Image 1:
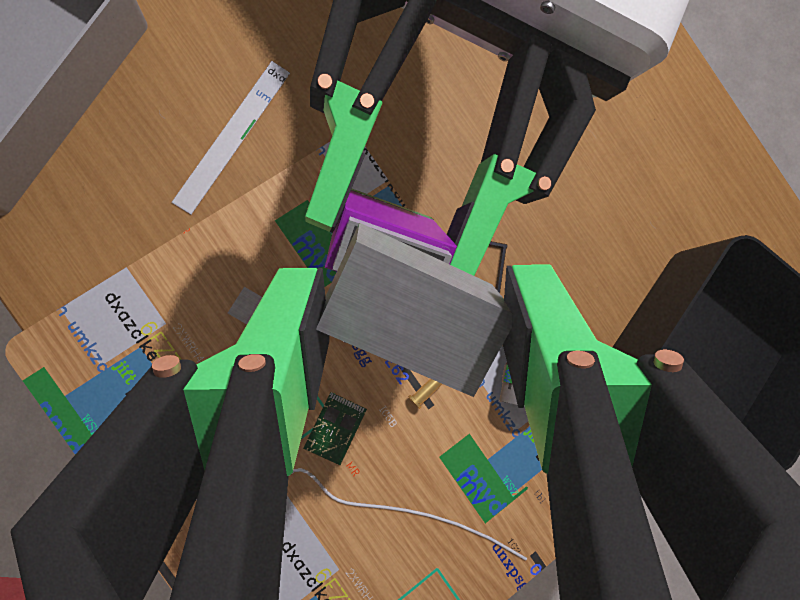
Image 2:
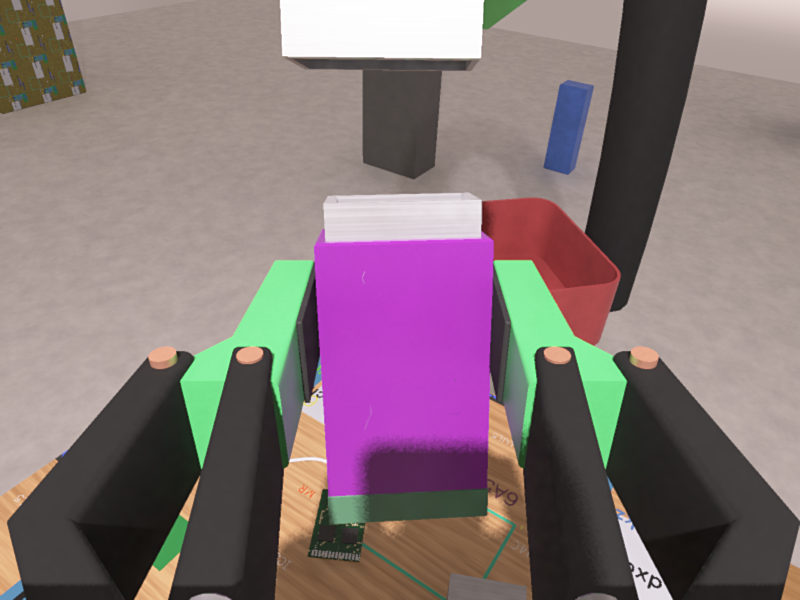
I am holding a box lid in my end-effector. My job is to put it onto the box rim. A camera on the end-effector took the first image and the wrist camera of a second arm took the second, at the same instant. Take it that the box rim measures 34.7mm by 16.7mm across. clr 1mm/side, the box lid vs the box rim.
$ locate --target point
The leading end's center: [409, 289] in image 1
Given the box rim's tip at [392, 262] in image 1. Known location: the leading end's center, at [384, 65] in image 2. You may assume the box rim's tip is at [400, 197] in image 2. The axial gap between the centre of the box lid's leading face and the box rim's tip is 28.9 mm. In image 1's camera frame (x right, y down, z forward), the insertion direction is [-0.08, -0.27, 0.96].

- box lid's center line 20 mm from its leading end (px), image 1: [414, 309]
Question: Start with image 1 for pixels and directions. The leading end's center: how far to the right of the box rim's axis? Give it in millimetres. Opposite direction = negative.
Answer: 2.8
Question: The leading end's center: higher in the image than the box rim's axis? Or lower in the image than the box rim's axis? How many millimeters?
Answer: lower, 1.3 mm
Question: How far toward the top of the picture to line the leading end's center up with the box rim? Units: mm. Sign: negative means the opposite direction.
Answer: 1.3
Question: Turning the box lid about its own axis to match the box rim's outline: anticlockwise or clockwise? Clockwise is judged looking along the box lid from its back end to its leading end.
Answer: anticlockwise
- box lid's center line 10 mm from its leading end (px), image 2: [384, 15]
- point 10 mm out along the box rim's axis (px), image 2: [400, 153]
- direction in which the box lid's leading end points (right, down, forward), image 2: [-0.01, 0.96, 0.27]
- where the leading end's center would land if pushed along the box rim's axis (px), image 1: [401, 266]
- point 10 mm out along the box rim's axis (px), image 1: [394, 269]
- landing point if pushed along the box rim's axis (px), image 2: [387, 197]
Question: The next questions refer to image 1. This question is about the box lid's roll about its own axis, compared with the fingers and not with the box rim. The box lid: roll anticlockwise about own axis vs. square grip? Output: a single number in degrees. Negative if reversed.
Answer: -27
